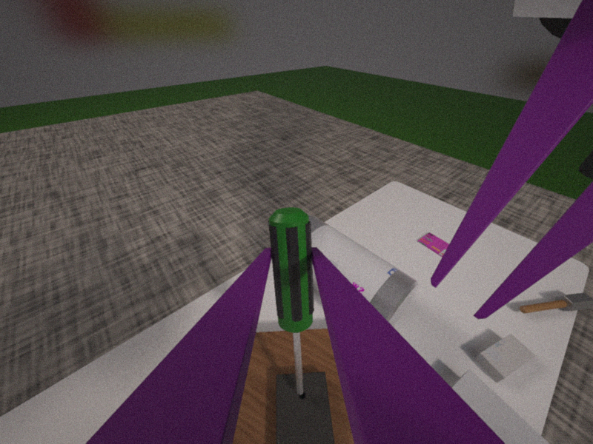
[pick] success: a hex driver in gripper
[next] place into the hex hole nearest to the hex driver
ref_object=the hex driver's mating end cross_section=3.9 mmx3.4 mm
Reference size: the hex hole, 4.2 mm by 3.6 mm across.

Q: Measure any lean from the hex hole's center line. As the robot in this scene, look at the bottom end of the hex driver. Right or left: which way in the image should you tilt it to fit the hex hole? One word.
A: left
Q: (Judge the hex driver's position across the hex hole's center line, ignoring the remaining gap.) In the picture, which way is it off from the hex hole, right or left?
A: left
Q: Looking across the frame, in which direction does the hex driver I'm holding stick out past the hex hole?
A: To the left.
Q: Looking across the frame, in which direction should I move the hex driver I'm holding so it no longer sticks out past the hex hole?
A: To the right.
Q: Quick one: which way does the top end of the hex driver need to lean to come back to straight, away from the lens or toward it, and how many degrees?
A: Toward the lens, 22°
